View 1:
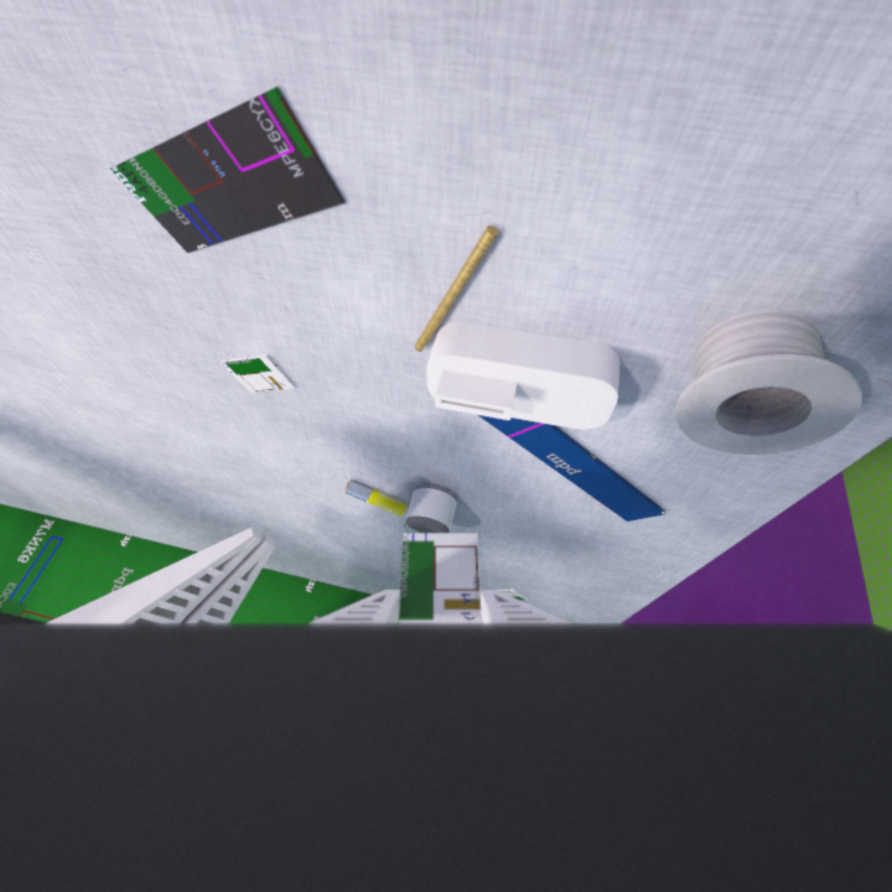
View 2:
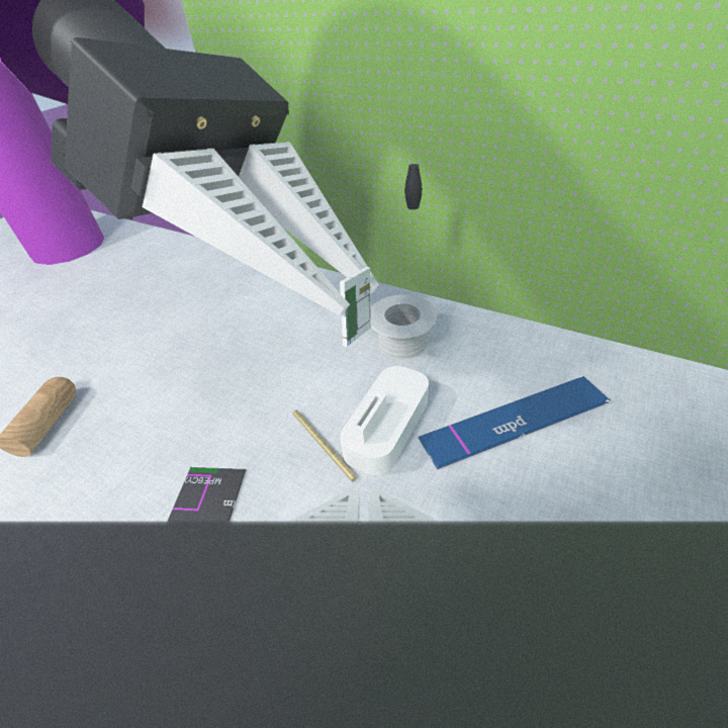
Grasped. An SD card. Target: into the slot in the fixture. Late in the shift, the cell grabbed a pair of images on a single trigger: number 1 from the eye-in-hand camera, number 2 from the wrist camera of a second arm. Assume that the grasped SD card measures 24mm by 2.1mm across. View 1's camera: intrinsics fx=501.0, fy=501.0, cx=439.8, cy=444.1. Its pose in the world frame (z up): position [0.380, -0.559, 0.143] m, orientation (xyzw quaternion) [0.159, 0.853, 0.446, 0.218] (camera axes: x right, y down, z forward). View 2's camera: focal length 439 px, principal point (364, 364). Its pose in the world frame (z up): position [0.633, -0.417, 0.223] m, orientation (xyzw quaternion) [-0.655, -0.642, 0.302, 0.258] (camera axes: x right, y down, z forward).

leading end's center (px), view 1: (440, 534)
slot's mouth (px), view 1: (472, 407)
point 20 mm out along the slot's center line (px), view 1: (461, 451)
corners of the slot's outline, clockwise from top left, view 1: (441, 400), (504, 411), (503, 415), (441, 404)
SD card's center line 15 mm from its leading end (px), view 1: (440, 579)
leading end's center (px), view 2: (357, 337)
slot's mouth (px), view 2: (368, 410)
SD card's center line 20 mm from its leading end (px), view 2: (356, 298)
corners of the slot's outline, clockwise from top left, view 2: (376, 395), (380, 396), (360, 425), (356, 424)
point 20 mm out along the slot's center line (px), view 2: (366, 386)
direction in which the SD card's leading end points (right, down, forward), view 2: [0.02, 0.87, 0.49]
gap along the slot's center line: 53.8 mm
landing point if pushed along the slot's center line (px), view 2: (364, 408)
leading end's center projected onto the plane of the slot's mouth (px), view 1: (472, 403)
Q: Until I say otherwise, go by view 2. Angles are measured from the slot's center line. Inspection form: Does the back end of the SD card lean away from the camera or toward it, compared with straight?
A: The back end leans 14° away from the camera.
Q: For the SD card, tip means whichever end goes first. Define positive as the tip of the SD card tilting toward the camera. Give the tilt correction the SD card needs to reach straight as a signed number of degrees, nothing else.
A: -14
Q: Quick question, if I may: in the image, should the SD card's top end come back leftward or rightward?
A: It should come back 3° leftward.
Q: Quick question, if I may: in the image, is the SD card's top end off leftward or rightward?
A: It is off 3° rightward.
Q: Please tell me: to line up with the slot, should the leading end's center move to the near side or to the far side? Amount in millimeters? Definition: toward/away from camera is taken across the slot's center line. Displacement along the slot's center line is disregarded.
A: 1.5 mm to the near side
